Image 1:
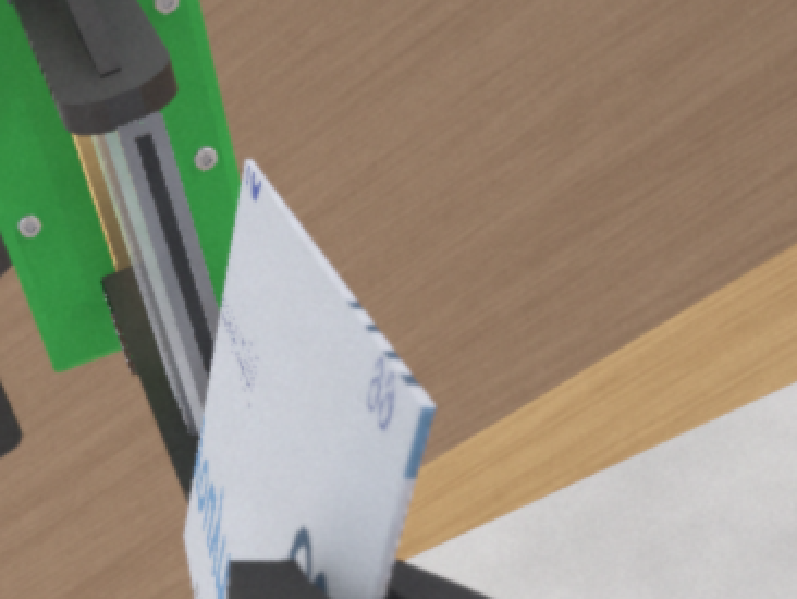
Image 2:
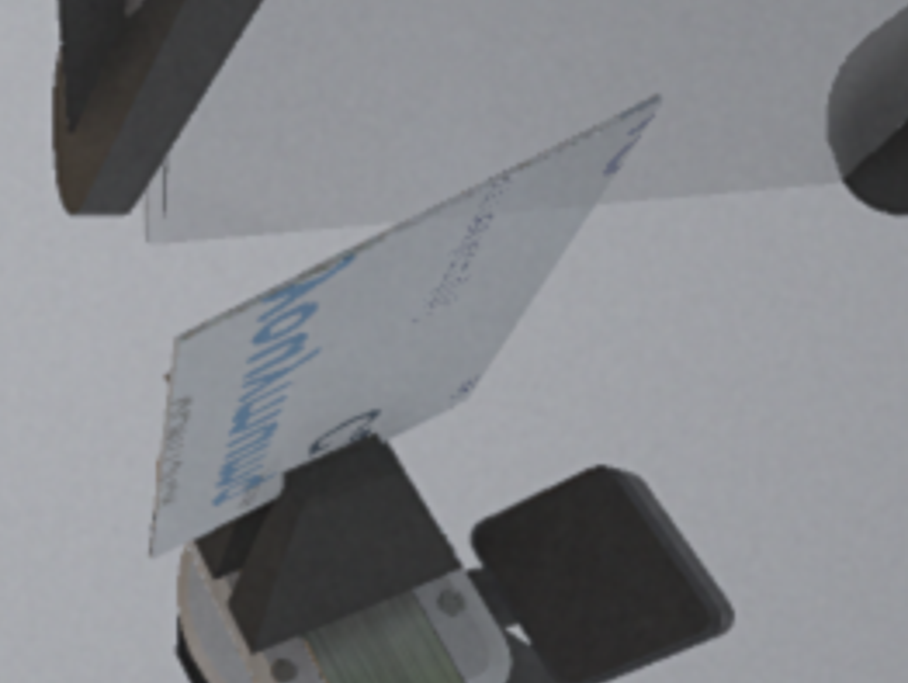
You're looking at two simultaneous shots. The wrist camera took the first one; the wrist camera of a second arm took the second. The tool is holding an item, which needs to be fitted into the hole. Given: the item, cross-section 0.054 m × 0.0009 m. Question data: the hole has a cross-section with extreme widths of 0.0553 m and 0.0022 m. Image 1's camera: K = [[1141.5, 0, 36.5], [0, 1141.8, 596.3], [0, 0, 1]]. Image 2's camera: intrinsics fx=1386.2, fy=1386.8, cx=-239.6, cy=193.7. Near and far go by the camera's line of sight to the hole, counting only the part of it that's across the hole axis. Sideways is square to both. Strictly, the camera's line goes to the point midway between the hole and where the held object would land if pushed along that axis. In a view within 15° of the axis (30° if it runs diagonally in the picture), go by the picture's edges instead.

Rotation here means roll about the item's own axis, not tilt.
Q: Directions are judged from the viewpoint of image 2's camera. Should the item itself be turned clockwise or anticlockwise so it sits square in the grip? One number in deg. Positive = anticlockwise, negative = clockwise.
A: -5
